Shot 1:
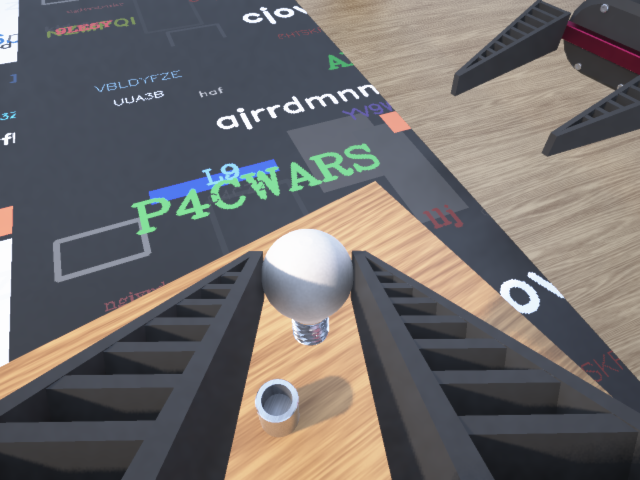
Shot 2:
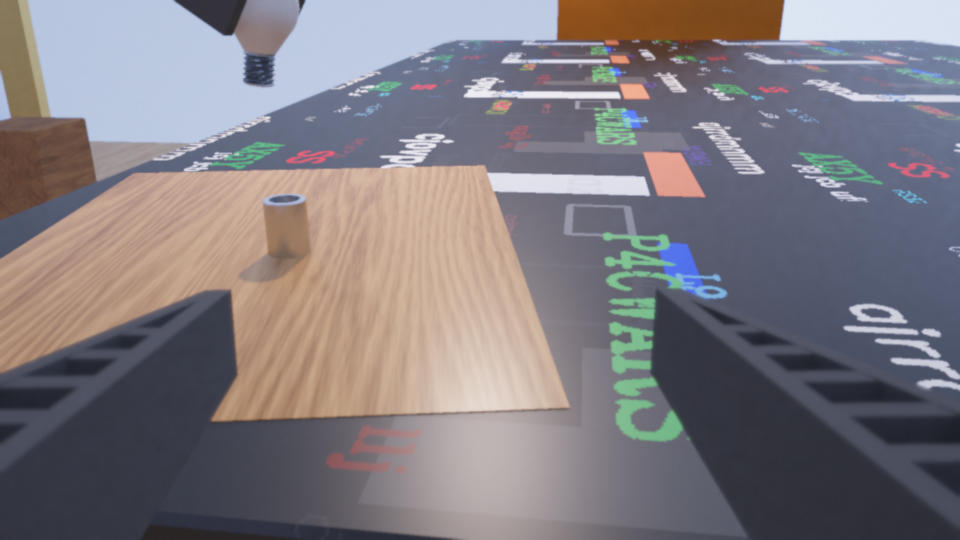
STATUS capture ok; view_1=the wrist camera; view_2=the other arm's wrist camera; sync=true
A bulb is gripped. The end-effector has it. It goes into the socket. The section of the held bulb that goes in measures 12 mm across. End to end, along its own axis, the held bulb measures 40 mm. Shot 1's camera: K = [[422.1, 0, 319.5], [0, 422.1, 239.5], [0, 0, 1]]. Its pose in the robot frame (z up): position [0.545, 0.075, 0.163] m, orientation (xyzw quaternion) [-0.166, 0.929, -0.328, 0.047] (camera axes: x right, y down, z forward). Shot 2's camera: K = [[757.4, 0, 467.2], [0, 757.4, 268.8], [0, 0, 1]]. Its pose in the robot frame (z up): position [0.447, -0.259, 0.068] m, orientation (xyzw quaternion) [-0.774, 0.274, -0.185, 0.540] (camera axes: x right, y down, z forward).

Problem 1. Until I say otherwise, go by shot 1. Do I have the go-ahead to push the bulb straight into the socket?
Not yet. Tilt the bulb's rear end 9° toward the viewer, pivoting on its bottom. Move the bulb 14.3 mm to the left and 4.9 mm toward the viewer. Then push it straight in.
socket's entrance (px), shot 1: [276, 399]
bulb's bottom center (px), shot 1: [311, 331]
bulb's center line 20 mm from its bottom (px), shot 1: [308, 291]
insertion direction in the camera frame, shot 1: [-0.02, 0.63, 0.78]
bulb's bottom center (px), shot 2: [258, 84]
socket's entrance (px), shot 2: [284, 199]
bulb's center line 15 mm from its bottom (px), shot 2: [260, 42]
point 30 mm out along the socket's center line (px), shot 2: [277, 126]
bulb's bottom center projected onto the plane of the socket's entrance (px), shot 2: [271, 209]
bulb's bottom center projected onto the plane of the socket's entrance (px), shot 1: [310, 384]
